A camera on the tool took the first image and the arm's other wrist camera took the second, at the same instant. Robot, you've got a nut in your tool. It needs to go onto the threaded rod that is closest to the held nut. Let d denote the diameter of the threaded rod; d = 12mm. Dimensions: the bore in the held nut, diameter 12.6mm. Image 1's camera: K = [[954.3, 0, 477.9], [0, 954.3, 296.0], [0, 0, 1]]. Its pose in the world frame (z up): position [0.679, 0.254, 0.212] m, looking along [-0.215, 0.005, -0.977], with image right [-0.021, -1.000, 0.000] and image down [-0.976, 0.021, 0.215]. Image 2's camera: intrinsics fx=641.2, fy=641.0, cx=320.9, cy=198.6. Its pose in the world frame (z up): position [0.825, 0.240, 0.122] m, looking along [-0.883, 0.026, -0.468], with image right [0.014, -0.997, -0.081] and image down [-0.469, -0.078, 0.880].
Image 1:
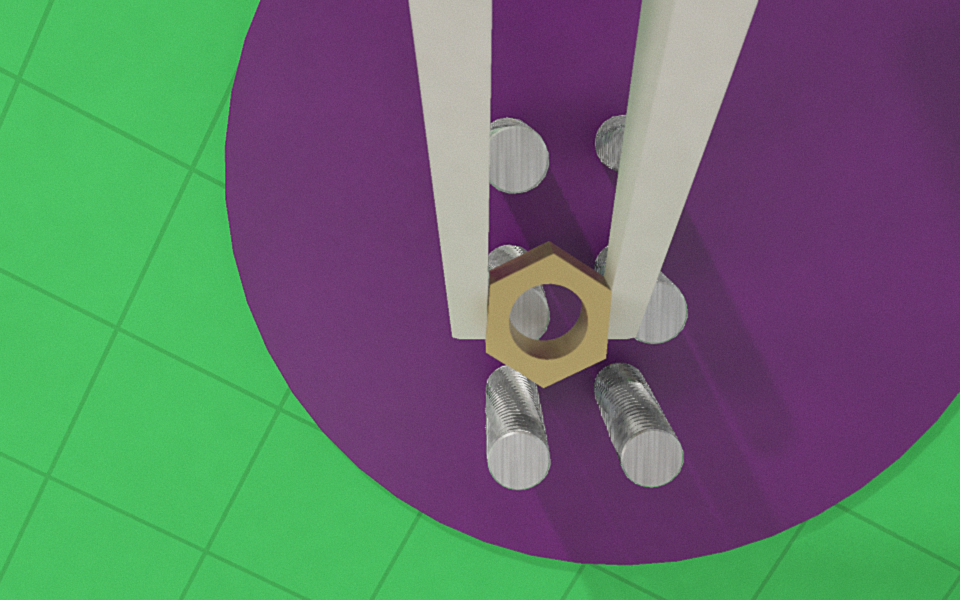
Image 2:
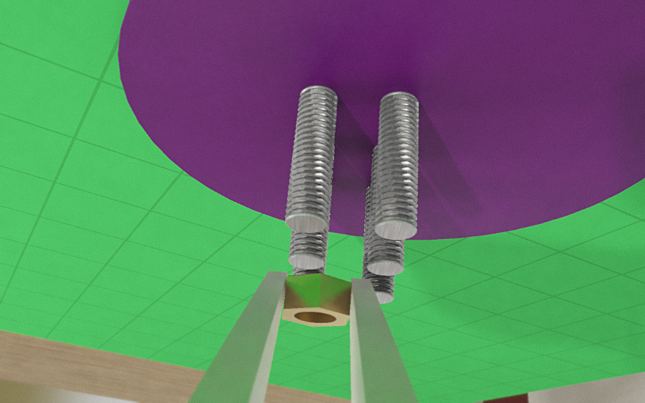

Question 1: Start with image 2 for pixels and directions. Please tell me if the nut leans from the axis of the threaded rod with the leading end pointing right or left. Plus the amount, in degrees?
0°
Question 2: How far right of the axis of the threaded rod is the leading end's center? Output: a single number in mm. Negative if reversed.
4
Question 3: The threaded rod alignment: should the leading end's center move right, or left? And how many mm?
Left, 4 mm
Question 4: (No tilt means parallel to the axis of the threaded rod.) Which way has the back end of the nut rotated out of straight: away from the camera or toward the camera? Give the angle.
Away from the camera, 3°
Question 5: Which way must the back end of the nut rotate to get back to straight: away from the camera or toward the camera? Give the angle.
Toward the camera, 3°
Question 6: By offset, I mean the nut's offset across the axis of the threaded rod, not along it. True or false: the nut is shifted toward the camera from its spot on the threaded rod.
True
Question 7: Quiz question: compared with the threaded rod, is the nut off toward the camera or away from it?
Toward it
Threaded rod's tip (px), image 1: (517, 316)
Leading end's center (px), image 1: (544, 304)
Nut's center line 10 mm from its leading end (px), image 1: (548, 321)
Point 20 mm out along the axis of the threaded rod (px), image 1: (522, 345)
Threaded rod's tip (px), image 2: (306, 262)
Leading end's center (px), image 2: (318, 284)
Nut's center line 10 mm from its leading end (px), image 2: (315, 316)
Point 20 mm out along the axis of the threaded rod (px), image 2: (300, 324)
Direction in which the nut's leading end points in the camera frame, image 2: [0.08, -0.90, 0.43]
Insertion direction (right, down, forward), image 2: [0.08, -0.88, 0.47]
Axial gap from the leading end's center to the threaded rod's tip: 8 mm
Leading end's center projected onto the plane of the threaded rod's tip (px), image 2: (320, 259)
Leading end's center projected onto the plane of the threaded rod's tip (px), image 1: (541, 294)
